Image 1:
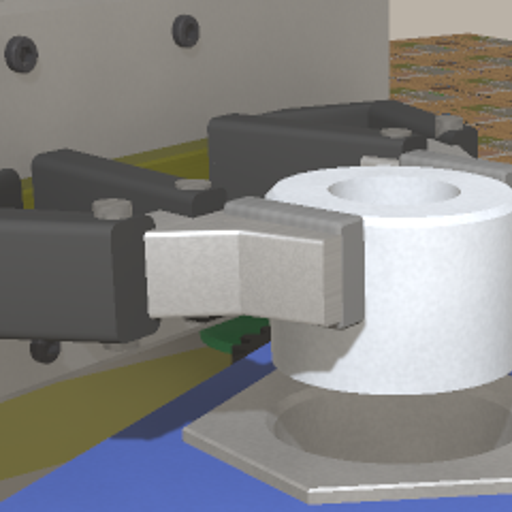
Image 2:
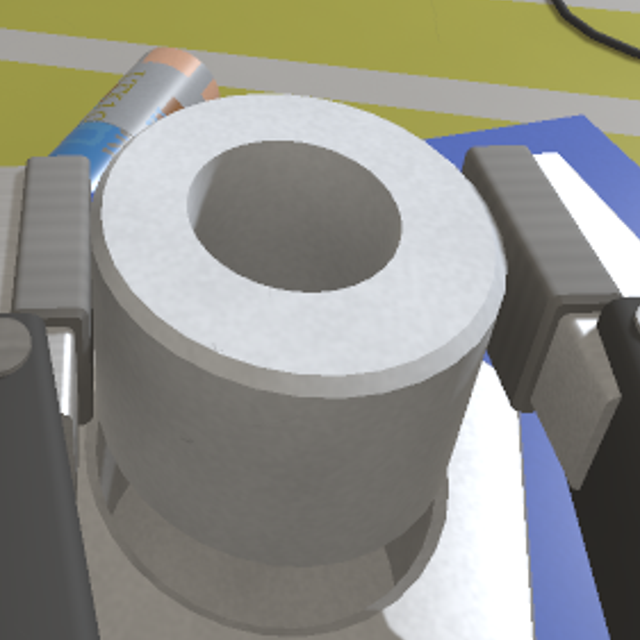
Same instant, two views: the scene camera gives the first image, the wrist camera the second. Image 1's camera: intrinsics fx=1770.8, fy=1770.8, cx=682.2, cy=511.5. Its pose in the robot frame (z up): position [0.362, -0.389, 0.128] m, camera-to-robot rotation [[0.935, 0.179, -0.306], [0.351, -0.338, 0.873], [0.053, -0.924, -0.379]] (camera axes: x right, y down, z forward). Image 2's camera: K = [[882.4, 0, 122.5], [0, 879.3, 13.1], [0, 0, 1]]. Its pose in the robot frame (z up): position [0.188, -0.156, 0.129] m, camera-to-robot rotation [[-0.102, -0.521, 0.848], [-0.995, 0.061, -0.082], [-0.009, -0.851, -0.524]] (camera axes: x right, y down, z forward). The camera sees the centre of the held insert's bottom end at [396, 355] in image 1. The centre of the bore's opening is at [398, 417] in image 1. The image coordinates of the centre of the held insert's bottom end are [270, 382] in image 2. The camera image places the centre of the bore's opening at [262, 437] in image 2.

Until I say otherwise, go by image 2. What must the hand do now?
It's lined up and straight, so push it straight in.
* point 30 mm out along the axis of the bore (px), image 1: [396, 212]
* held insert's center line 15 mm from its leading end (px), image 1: [395, 252]
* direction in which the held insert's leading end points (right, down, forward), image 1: [-0.05, 0.92, 0.38]
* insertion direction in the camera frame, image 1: [-0.05, 0.92, 0.38]
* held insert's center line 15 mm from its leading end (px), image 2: [283, 279]
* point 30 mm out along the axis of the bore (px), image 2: [287, 232]
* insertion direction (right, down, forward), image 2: [0.01, 0.85, 0.52]
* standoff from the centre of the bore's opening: 9 mm
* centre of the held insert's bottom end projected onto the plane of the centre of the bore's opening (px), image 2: [263, 438]
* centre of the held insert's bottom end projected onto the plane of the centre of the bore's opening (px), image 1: [397, 417]
